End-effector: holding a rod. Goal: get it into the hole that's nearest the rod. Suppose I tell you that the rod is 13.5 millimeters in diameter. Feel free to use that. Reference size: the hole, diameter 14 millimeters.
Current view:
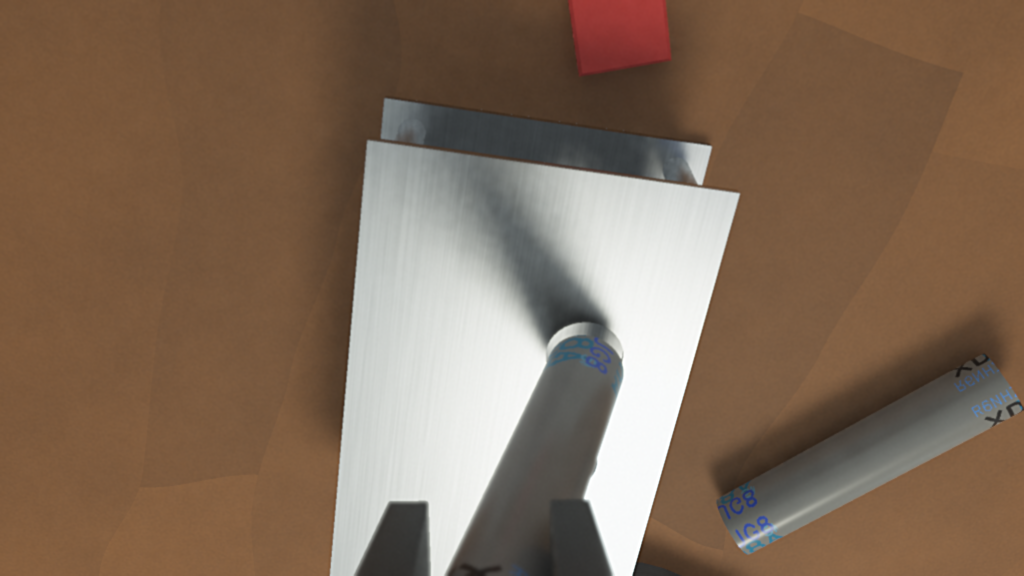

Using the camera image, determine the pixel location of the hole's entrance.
(584, 356)

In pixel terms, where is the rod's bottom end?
(586, 369)

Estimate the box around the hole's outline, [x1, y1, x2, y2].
[545, 322, 623, 389]

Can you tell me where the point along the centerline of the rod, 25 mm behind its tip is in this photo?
(551, 454)

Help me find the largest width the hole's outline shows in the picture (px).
79 px

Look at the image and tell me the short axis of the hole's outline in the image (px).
66 px

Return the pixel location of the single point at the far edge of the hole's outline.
(589, 389)

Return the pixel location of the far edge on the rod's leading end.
(590, 401)

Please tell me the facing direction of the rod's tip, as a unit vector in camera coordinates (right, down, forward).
[0.27, -0.44, 0.85]

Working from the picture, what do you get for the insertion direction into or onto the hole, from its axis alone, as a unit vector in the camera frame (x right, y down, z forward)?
[-0.01, -0.46, 0.89]

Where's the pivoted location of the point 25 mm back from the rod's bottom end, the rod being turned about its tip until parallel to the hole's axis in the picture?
(598, 458)

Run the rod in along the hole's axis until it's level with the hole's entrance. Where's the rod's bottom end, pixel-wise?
(584, 356)

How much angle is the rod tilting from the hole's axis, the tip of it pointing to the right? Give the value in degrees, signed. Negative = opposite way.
+16.0

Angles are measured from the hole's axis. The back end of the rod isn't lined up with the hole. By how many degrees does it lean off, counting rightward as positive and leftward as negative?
-16.0°

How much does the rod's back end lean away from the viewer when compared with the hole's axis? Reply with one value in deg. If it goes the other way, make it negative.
-2.8
